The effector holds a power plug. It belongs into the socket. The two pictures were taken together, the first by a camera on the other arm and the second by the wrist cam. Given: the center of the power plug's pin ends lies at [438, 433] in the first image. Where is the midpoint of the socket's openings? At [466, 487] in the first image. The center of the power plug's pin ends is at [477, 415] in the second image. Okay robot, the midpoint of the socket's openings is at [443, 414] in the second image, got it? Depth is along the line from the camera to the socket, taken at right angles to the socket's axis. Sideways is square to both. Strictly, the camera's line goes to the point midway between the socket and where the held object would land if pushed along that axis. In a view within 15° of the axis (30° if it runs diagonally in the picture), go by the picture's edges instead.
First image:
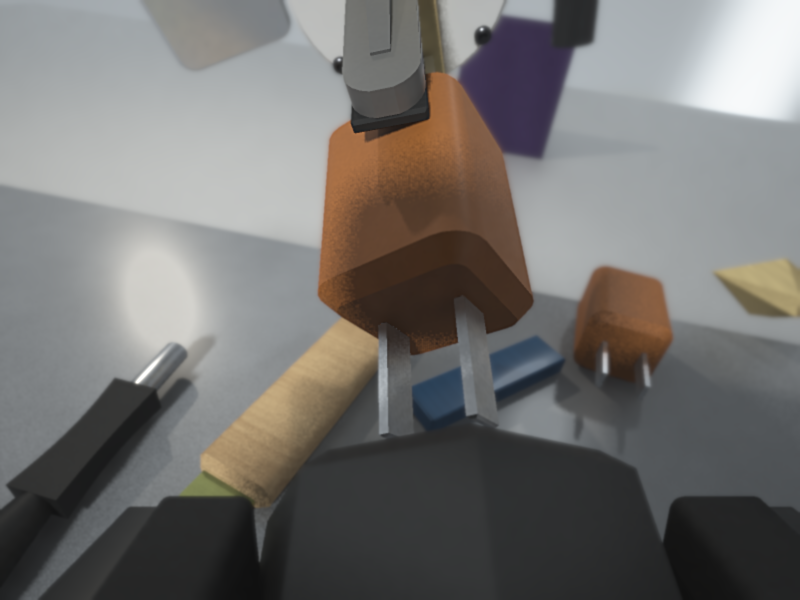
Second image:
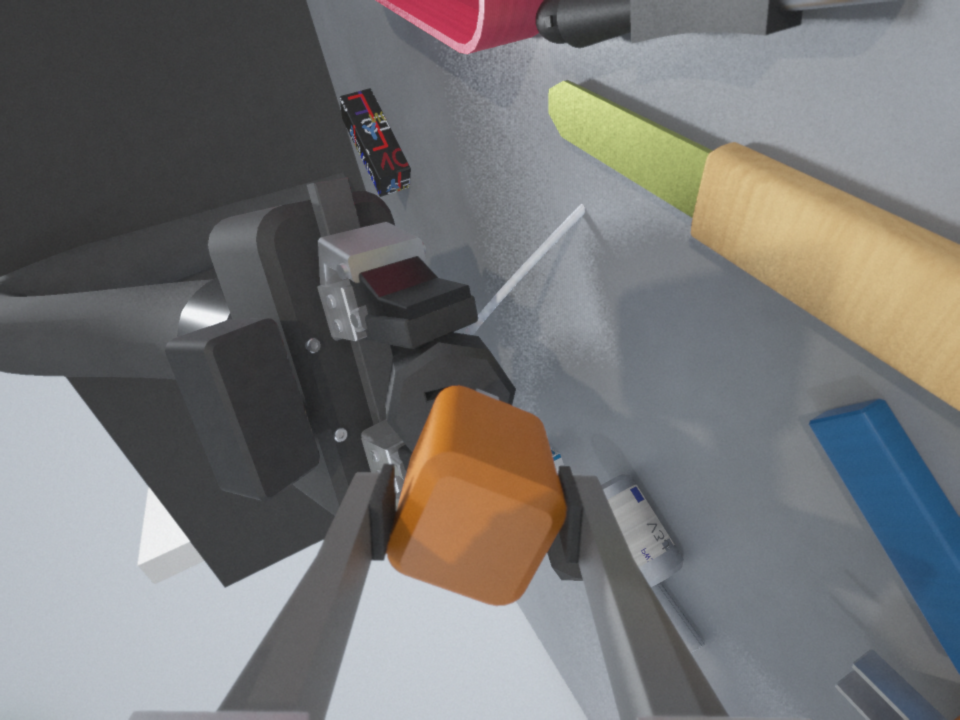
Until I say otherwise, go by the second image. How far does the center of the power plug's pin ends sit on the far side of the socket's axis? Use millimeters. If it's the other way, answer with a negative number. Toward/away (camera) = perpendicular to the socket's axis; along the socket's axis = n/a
0
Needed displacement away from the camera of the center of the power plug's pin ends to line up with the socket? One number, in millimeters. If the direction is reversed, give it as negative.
0
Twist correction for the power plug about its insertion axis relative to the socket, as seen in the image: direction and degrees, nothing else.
counterclockwise 34°
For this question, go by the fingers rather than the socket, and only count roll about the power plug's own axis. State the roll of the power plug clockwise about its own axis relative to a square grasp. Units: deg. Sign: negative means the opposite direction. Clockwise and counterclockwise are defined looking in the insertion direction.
22
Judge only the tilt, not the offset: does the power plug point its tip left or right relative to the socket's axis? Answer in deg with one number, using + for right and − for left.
11
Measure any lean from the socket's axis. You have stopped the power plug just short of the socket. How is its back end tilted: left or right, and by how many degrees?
Left, 11°
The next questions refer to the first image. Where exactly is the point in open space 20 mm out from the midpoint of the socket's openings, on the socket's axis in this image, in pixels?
[451, 331]
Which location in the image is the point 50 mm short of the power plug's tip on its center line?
[418, 159]
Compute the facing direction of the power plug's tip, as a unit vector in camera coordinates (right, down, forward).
[0.03, 0.86, -0.51]
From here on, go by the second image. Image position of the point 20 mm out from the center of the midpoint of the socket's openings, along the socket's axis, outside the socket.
[454, 445]
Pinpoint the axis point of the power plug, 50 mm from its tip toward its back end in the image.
[475, 528]
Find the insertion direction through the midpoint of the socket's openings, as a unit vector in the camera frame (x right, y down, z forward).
[-0.20, -0.29, 0.94]
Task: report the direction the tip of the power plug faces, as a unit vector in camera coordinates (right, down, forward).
[0.00, -0.30, 0.95]
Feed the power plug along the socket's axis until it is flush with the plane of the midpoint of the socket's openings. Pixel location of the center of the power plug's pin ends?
[470, 401]
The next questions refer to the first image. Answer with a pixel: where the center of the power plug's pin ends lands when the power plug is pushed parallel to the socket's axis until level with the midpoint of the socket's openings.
[443, 513]
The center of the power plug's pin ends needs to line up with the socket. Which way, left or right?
right
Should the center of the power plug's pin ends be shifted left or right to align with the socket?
right
